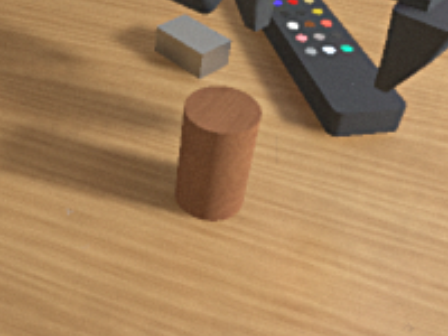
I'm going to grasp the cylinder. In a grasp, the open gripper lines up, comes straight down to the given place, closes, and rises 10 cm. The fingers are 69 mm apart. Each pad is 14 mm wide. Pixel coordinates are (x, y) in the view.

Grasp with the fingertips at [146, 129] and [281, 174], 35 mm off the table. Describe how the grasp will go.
It's held firmly, and lifts cleanly.
